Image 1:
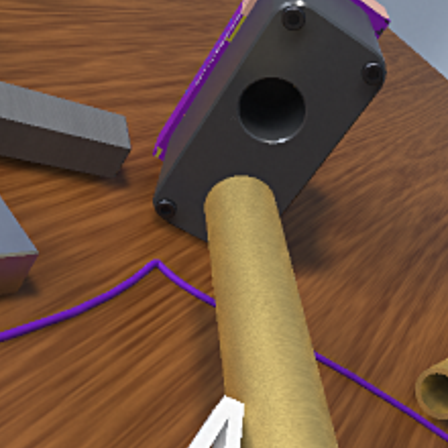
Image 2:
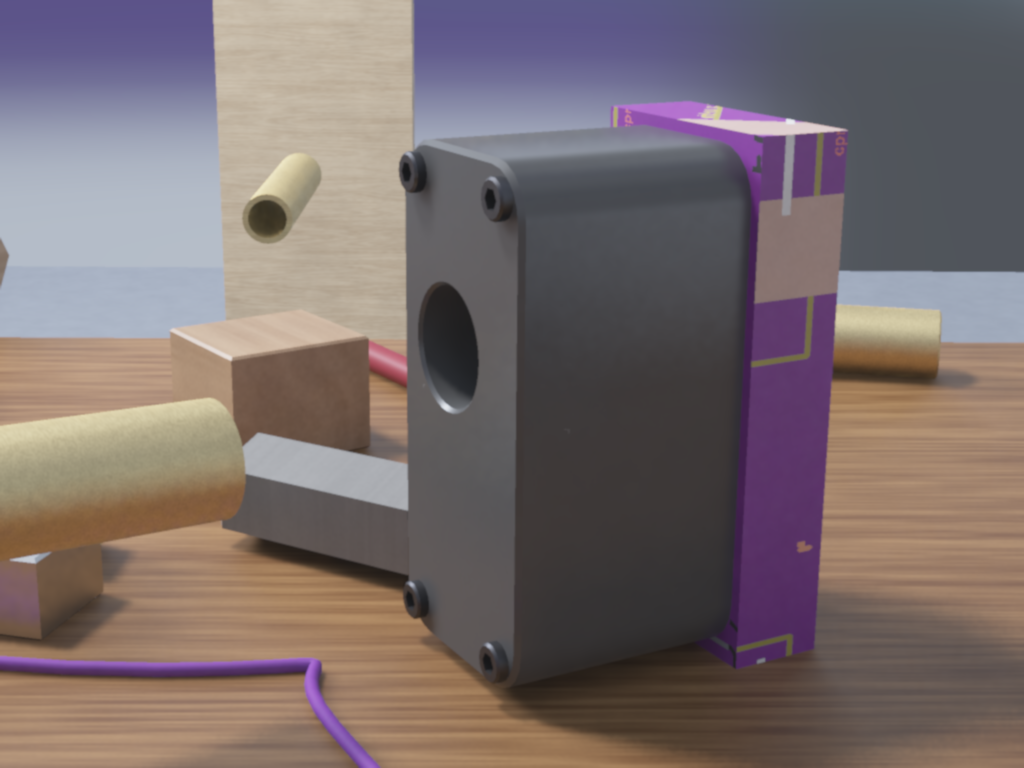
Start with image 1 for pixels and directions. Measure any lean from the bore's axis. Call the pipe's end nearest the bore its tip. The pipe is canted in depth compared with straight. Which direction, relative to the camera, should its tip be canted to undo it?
Away from the camera
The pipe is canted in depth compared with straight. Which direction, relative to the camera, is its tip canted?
Toward the camera
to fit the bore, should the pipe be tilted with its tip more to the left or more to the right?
right
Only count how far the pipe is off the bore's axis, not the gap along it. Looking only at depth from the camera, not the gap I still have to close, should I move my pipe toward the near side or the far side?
Toward the near side.
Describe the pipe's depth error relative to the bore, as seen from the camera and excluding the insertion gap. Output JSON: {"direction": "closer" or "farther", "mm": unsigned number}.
{"direction": "farther", "mm": 11}
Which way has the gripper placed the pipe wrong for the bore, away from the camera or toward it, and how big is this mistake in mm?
Away from the camera, 11 mm.
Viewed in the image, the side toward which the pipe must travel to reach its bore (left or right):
Right
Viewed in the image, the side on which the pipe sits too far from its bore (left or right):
Left
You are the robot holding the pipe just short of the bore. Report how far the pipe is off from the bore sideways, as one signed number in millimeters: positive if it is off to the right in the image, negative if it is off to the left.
-7 mm
